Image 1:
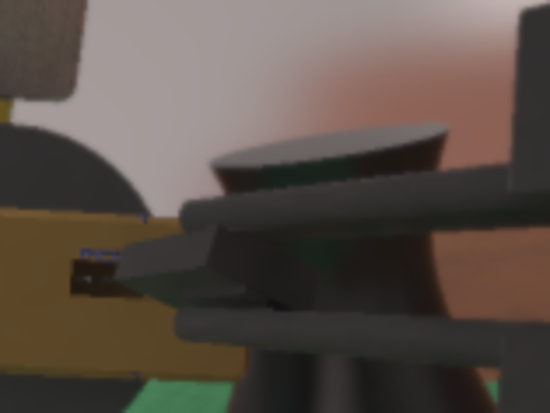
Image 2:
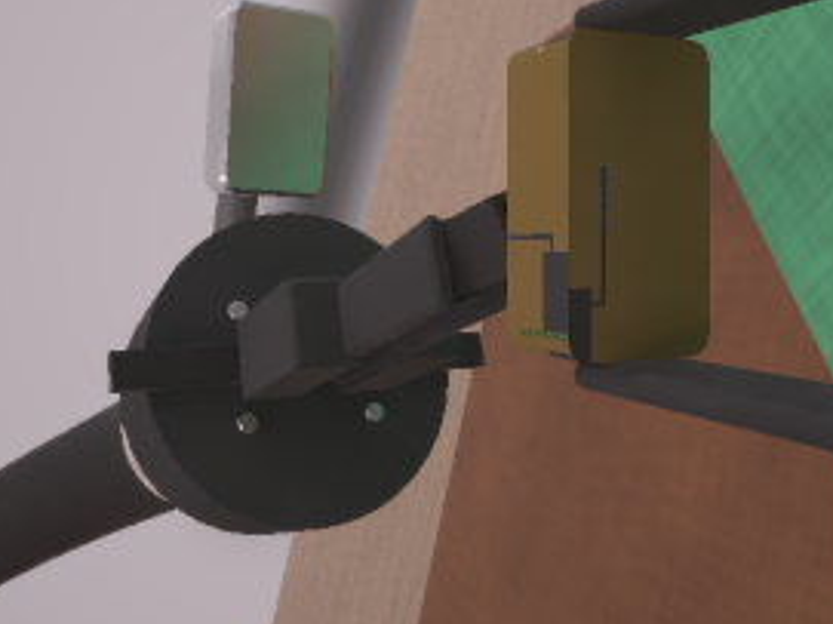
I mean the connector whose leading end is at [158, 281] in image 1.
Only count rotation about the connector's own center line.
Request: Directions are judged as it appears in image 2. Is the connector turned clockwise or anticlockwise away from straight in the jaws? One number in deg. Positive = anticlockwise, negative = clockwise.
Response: 20
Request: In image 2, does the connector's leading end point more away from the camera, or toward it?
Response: toward
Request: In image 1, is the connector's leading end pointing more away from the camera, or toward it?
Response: away
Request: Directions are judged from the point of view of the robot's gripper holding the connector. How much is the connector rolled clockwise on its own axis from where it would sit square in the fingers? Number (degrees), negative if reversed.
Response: 20
